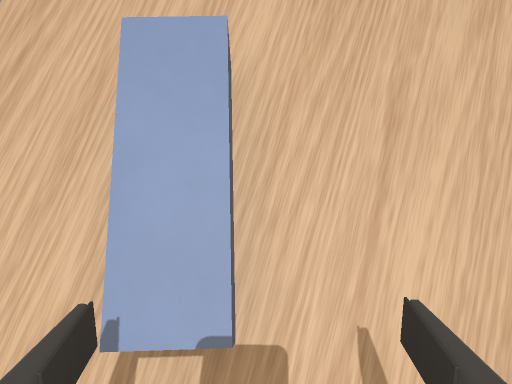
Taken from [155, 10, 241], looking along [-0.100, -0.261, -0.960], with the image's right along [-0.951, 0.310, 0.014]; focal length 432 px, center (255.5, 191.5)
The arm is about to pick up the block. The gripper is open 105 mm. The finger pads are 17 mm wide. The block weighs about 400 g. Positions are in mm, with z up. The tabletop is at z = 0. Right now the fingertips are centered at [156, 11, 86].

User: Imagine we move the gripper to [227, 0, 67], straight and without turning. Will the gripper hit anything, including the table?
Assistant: No.
